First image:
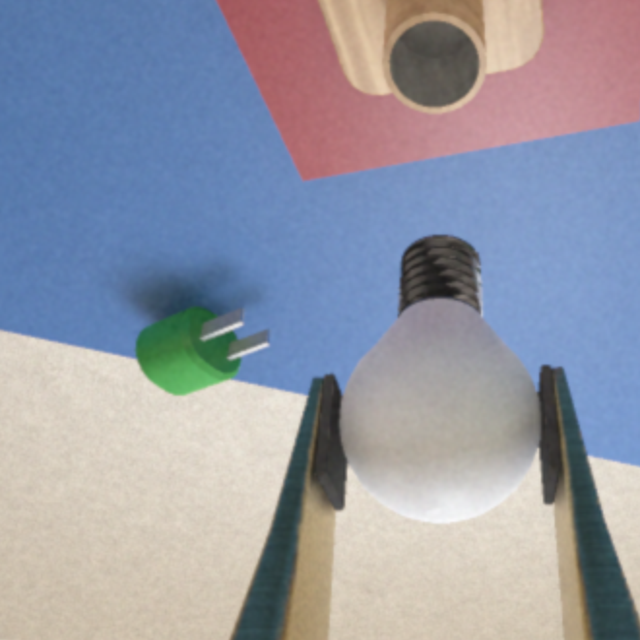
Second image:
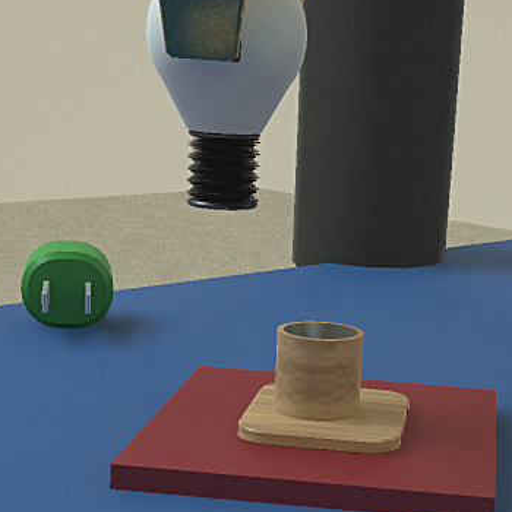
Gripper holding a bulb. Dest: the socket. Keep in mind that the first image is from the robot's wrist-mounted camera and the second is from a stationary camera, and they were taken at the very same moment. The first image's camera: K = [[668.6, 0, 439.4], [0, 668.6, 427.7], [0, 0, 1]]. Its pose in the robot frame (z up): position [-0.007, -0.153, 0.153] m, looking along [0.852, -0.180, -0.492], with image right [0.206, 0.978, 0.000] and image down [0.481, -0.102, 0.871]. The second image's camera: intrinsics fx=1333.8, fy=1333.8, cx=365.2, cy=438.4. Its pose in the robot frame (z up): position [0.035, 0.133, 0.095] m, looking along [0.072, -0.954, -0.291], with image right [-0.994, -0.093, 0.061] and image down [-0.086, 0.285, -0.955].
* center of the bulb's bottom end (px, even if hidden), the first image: (440, 262)
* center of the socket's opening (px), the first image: (434, 66)
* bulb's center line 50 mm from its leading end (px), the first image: (440, 482)
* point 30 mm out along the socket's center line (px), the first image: (433, 172)
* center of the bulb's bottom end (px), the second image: (222, 205)
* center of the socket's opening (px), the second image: (320, 330)
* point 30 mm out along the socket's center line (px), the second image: (327, 201)
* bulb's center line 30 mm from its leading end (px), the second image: (226, 71)
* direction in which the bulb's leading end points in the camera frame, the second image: [-0.06, 0.95, 0.29]
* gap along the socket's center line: 26.7 mm
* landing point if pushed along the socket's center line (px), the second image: (218, 318)
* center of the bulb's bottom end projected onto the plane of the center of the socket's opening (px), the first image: (440, 173)

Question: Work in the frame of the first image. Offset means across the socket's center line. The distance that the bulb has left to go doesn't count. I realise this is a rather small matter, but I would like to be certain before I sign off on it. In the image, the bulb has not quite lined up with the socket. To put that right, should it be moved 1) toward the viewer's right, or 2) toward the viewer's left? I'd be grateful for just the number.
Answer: 2

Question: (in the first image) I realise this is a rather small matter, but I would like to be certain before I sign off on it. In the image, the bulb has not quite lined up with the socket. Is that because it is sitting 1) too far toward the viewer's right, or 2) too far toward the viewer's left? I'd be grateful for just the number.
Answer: 1

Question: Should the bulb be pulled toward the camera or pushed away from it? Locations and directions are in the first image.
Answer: pulled

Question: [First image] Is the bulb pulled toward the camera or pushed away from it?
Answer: pushed
